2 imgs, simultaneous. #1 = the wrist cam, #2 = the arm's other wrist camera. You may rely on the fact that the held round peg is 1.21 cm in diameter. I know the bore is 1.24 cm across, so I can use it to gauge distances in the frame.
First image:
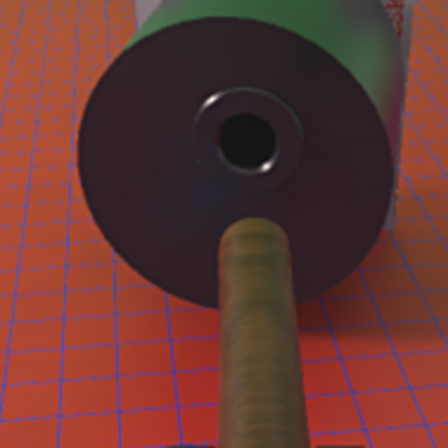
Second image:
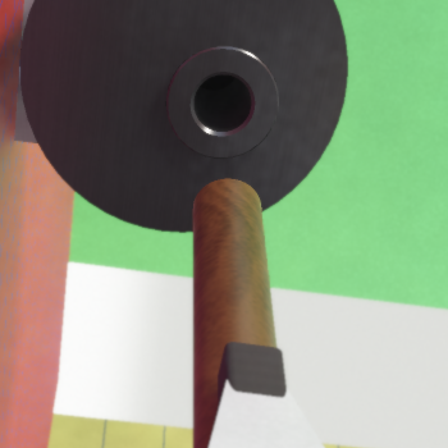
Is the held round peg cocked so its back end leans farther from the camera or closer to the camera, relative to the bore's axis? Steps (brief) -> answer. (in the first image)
Leading end at (254, 248)
30 mm back along its center line: (259, 347)
If it were straight, that would be at (222, 346)
The difference has a component of 9.3 px closer to the camera
At about 5.36 px/mm, that's 9.3 / 5.36 = 1.7 mm
Its back end leans asin(1.7 / 30) = 3° that way, so its leading end points farther from the camera
Final answer: Closer
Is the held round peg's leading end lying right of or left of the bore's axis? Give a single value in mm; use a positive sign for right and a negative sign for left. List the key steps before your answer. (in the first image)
Leading end at (254, 248), bore at (247, 144)
Gap along the axis ≈ 43.4 mm
Pushed straight in, it lands at (287, 147)
Its miss has a component of 39.0 px right
Scale that way ≈ 4.76 px/mm
Offset = 39.0 / 4.76 = 8.2 mm
Final answer: +8.2
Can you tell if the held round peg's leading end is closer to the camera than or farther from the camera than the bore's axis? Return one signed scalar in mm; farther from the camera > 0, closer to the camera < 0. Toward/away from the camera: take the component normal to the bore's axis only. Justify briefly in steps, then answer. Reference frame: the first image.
The first image: leading end at (254, 248), bore at (247, 144)
The second image: leading end at (227, 209), bore at (222, 104)
Let g be the gap along the axis, d the offset away from the first image's camera, and s the offset to the right in the first image
s ≈ 8.2 mm
In the first image it looks 16.1 mm out along the axis: 0.43 g + 0.9 d - 0.04 s = 16.1
In the second image it looks 17.9 mm out along the axis: 0.24 g - 0.63 d + 0.74 s = 17.9
Solving: g = 43.1 mm, d = -2.4 mm
Final answer: -2.4
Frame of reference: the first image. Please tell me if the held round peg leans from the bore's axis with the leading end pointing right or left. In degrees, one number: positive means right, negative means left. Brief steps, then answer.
Leading end at (254, 248)
30 mm back along its center line: (259, 347)
If it were straight, that would be at (222, 346)
The difference has a component of 34.9 px right
At about 6.65 px/mm, that's 34.9 / 6.65 = 5.2 mm
Its back end leans asin(5.2 / 30) = 10° that way, so its leading end points left
Final answer: -10
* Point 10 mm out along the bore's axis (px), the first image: (238, 164)
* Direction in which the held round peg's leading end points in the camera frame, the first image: [0.01, -0.58, 0.81]
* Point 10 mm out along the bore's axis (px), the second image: (225, 115)
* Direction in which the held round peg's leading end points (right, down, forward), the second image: [0.01, -0.58, 0.81]
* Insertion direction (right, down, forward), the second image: [-0.01, -0.42, 0.91]
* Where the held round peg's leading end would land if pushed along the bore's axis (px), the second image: (215, 143)
